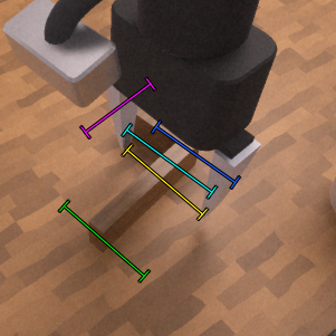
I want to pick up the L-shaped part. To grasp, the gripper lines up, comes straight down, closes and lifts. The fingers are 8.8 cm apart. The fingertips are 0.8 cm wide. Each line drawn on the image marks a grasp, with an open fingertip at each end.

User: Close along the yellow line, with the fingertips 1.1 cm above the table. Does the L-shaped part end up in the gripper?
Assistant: Yes.
